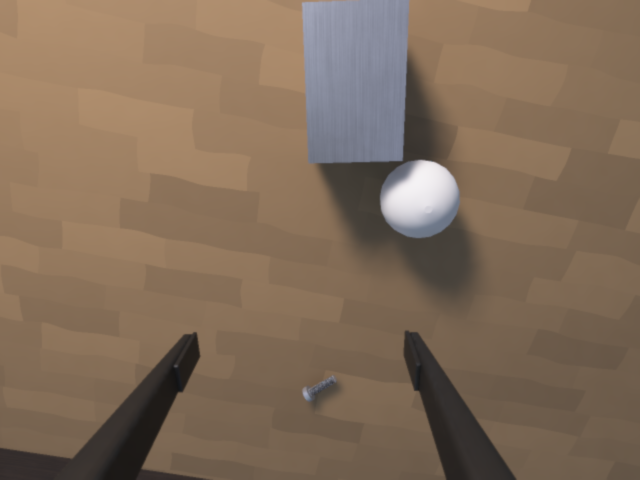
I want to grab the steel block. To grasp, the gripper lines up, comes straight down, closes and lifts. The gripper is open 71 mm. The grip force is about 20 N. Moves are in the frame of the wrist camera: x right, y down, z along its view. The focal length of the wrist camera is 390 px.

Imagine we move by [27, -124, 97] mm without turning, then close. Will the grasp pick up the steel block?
Yes.

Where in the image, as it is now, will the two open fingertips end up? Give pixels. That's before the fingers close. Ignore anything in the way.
[294, 93] and [413, 90]

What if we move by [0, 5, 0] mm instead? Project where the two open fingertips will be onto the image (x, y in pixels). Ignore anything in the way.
[199, 358] and [403, 356]

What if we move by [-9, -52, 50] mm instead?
[212, 206] and [362, 204]

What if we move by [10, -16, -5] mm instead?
[222, 300] and [436, 297]

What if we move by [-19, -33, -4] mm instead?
[139, 248] and [350, 245]

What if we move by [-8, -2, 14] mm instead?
[189, 330] and [374, 328]

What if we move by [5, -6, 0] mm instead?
[214, 328] and [419, 326]

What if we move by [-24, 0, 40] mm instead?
[173, 320] and [330, 318]

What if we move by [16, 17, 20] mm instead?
[253, 373] and [432, 372]
